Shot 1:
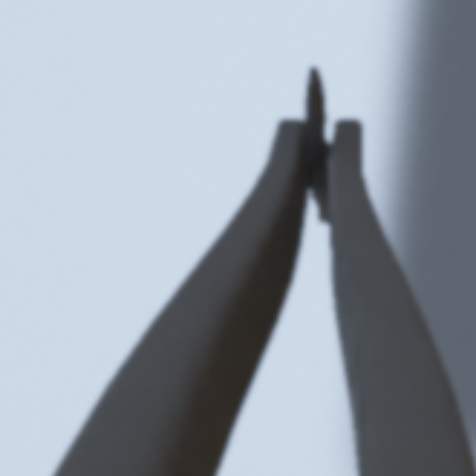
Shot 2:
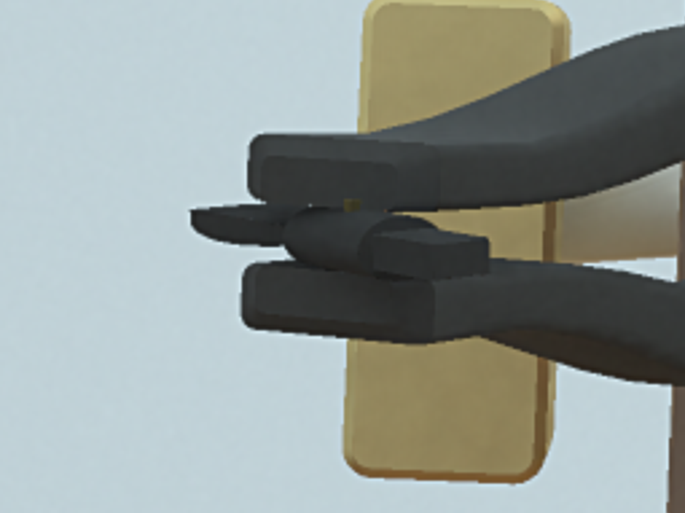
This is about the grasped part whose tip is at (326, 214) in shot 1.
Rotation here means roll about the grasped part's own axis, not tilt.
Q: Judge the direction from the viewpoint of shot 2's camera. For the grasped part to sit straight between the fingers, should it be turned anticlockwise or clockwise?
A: Clockwise

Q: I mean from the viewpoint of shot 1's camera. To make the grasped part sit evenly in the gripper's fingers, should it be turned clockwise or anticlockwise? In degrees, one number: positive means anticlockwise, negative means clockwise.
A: 5.5
